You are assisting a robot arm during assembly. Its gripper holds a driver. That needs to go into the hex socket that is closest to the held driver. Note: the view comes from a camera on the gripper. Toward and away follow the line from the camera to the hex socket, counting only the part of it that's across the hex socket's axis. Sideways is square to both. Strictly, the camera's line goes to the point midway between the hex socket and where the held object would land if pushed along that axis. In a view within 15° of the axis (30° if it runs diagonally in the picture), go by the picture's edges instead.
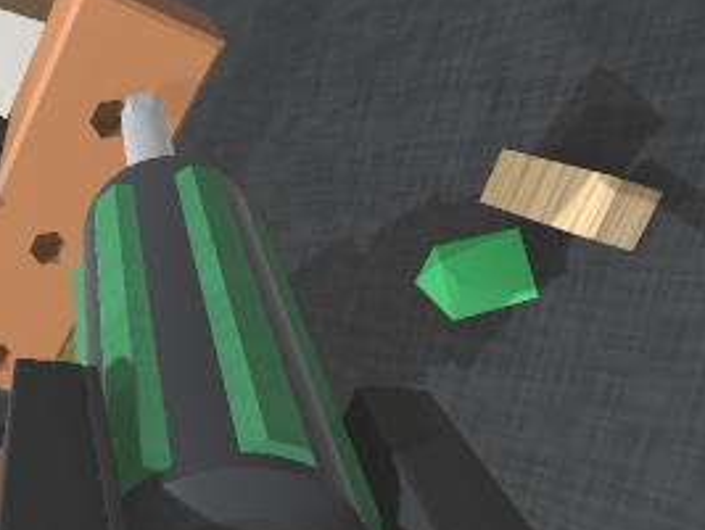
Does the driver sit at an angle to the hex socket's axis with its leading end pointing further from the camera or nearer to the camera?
further
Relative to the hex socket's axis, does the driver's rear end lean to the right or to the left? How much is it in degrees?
3° left
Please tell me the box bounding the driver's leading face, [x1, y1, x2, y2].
[124, 94, 159, 128]
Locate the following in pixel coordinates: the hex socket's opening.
[111, 119]
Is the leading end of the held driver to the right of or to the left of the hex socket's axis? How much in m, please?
0.0063 m right
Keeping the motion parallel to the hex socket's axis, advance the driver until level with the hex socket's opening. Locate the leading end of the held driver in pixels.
[134, 93]
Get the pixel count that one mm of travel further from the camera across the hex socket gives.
4.6
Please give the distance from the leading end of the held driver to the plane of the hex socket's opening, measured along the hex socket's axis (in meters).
0.0106
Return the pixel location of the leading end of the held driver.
[141, 111]
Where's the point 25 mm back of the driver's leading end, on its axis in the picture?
[150, 157]
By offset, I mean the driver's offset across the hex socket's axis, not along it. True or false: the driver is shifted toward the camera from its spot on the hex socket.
True
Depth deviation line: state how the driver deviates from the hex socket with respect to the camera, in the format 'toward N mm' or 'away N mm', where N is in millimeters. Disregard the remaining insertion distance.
toward 3.4 mm
